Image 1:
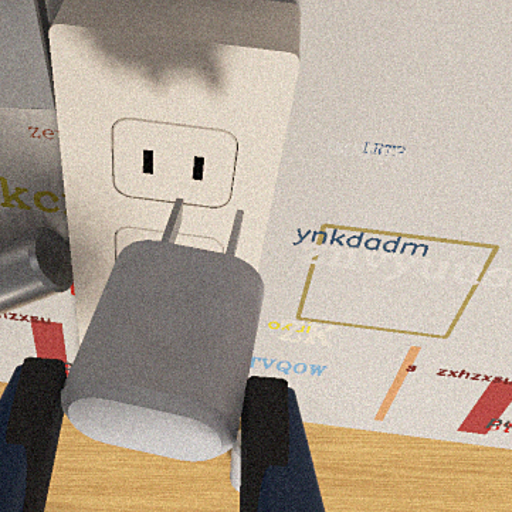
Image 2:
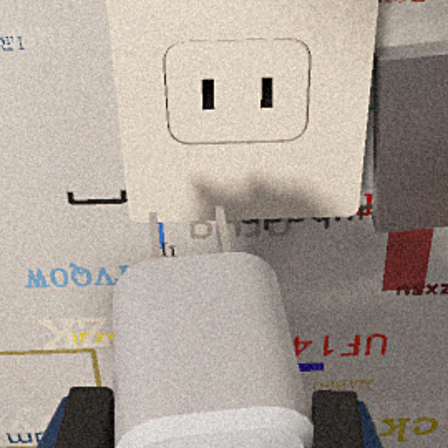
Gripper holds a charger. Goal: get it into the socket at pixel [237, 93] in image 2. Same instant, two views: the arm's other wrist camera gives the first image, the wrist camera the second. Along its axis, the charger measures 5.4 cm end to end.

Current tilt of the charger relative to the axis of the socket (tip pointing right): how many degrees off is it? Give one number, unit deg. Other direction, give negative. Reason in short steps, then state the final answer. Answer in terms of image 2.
Tip at [186, 221]
50 mm back along its center line: [214, 436]
If it were straight, that would be at [181, 429]
The difference has a component of 32.4 px right
At about 6.98 px/mm, that's 32.4 / 6.98 = 4.6 mm
Its back end leans asin(4.6 / 50) = 5° that way, so its tip points left
So: -5
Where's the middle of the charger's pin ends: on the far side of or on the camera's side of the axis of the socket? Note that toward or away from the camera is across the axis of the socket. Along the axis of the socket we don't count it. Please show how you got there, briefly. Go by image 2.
Image 2: tip at [186, 221], socket at [237, 93]
Image 1: tip at [209, 214], socket at [173, 165]
Let g be the gap along the axis, d the offset away from image 2's camera, and s the offset to the right in image 2
s ≈ -11.0 mm
In image 2 it looks 23.5 mm out along the axis: 0.46 g + 0.88 d + 0.06 s = 23.5
In image 1 it looks 8.2 mm out along the axis: 0.63 g - 0.77 d + 0.09 s = 8.2
Solving: g = 29.4 mm, d = 12.1 mm
So: Far side
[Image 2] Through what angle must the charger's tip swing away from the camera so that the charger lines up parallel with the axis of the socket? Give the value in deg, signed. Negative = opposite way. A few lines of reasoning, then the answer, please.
If it were straight, the charger would be seen about 36° from end-on
It's seen about 39° from end-on
Its back end leans 39 - 36 = 3° away from the camera, so its tip points towards the camera
So: +3
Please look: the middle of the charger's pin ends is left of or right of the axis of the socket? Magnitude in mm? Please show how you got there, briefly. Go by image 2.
Tip at [186, 221], socket at [237, 93]
Gap along the axis ≈ 29.6 mm
Pushed straight in, it lands at [188, 142]
Its miss has a component of 50.2 px left
Scale that way ≈ 4.55 px/mm
Offset = 50.2 / 4.55 = 11.0 mm
So: 11.0 mm left
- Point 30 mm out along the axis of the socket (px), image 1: [154, 249]
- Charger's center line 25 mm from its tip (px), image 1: [183, 299]
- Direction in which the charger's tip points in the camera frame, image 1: [0.20, -0.71, 0.68]
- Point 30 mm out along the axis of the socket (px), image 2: [243, 169]
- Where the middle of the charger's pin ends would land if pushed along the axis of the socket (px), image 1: [221, 131]
